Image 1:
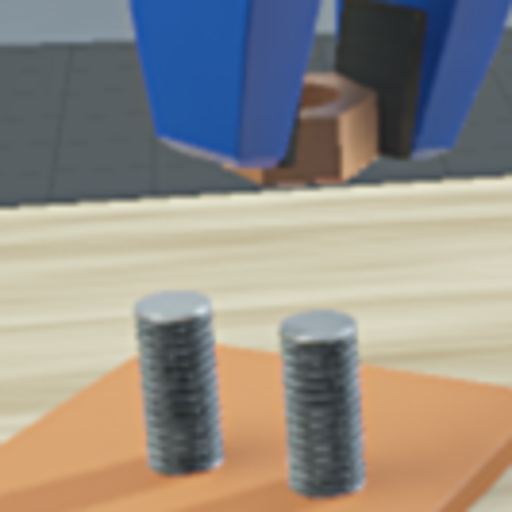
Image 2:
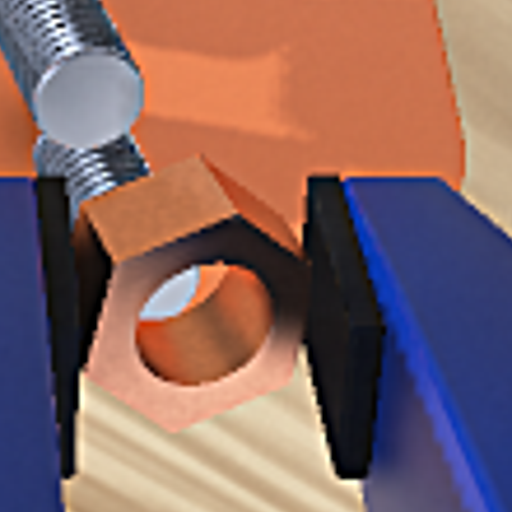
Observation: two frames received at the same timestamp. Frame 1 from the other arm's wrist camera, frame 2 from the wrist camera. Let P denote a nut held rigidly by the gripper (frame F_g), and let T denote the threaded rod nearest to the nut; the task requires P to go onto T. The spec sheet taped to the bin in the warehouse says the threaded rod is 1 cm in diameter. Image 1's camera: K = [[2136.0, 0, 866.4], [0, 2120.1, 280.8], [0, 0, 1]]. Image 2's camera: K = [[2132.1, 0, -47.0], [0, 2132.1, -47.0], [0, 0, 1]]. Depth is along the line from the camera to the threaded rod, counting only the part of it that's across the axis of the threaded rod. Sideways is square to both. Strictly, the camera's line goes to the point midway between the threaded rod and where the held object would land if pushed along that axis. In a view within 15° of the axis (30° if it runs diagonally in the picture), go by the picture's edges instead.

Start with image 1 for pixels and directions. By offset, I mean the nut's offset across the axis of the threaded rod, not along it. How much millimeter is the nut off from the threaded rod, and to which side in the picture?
0.9 mm to the left
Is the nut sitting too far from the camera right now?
Yes
